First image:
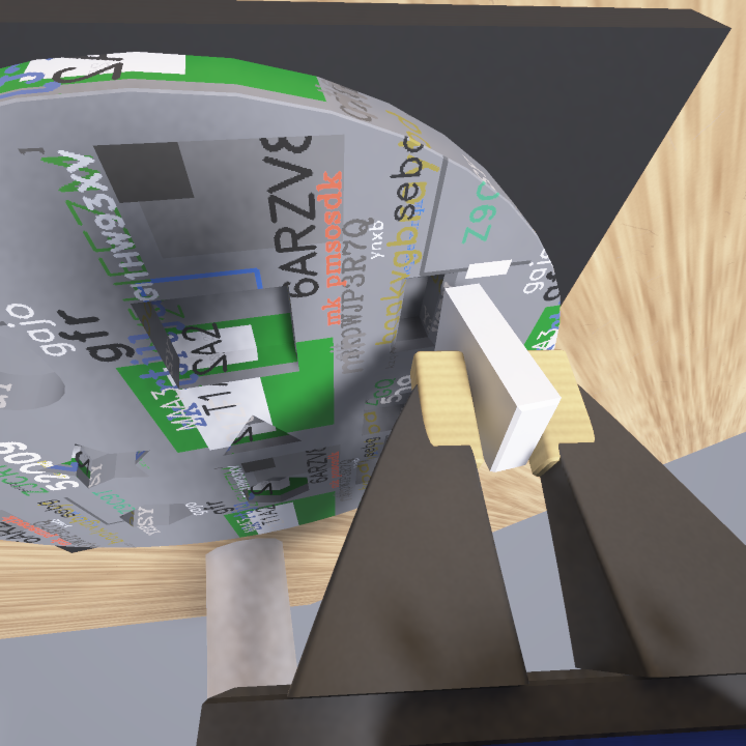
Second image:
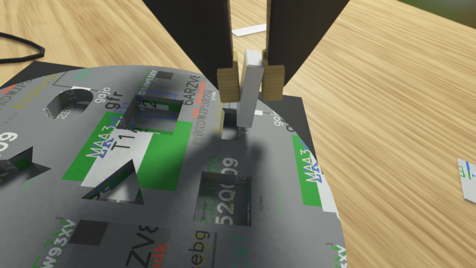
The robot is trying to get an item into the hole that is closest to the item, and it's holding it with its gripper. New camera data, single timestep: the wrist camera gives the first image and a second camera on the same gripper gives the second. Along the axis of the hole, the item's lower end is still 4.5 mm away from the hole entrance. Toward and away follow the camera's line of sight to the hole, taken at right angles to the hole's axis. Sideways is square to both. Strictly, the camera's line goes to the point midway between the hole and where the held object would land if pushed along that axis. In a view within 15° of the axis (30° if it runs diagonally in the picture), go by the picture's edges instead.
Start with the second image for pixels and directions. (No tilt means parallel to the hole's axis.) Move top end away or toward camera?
toward
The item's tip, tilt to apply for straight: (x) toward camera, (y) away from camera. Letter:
y
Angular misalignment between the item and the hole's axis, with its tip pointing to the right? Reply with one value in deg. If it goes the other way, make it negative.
1
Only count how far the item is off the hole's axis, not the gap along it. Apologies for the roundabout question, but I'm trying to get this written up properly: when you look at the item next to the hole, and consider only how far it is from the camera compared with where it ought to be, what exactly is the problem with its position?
It's too far from the camera
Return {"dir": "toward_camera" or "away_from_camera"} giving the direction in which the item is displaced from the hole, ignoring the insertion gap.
{"dir": "away_from_camera"}
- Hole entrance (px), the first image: [420, 316]
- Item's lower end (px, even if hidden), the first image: [453, 320]
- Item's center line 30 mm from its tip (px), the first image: [511, 419]
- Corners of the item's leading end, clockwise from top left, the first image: [446, 288], [474, 284], [459, 348], [435, 352]
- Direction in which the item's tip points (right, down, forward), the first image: [-0.24, -0.71, 0.66]
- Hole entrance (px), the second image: [231, 123]
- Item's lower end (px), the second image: [243, 117]
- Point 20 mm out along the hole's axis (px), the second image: [235, 96]
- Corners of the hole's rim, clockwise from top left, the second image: [225, 110], [239, 112], [238, 138], [221, 136]
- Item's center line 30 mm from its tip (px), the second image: [252, 67]
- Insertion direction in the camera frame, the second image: [-0.13, 0.67, 0.73]
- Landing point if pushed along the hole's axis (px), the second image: [242, 122]
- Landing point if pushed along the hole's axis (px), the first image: [447, 307]
